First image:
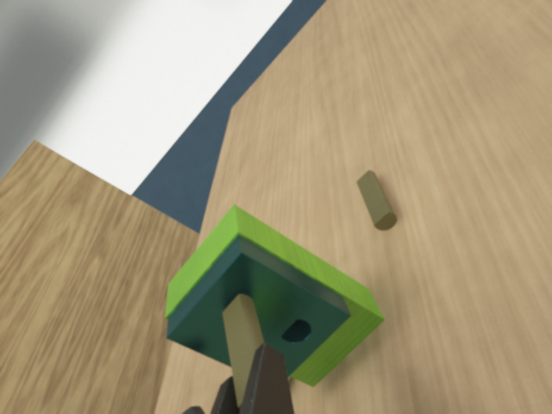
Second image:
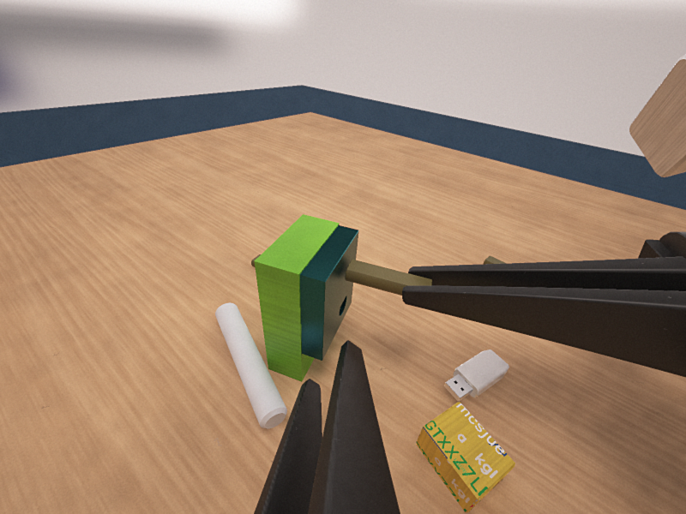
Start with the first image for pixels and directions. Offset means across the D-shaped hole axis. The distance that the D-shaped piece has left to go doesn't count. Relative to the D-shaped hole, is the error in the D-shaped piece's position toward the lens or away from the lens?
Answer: Toward the lens
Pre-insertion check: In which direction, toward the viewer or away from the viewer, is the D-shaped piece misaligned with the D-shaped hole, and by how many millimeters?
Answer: Toward the viewer, 21.2 mm
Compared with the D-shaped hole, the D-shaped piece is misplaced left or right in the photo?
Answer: Left
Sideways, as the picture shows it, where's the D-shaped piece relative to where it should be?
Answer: Too far left
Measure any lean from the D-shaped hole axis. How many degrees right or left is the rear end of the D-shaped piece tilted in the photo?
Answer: 4° right.
